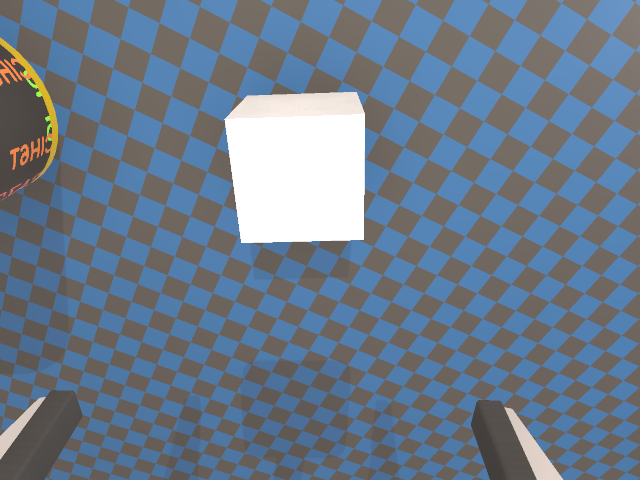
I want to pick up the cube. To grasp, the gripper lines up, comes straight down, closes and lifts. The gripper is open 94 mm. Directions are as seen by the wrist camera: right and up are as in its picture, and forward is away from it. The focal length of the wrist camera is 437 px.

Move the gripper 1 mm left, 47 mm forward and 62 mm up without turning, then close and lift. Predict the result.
The fingers miss it, and close on air.

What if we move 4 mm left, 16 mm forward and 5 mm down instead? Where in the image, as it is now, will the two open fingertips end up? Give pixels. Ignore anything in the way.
(95, 400) and (437, 408)

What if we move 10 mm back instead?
(54, 420) and (489, 430)
